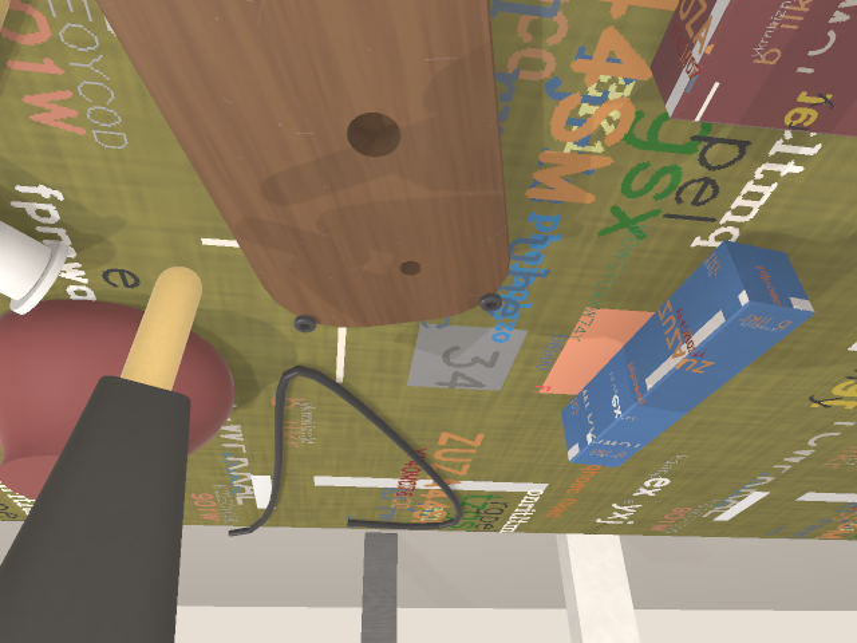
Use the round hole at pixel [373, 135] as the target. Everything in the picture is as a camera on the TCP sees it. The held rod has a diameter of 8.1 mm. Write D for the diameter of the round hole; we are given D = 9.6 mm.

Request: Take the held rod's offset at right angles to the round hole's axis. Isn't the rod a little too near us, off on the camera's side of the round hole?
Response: No

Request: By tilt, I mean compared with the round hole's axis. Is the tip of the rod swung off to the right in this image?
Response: Yes.

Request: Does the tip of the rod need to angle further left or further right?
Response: Further left

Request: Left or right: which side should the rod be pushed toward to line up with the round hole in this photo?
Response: right

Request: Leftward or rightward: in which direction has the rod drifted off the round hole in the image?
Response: Leftward

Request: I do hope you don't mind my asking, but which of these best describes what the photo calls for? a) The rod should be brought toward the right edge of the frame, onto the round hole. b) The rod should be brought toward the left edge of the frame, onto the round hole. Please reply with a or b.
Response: a
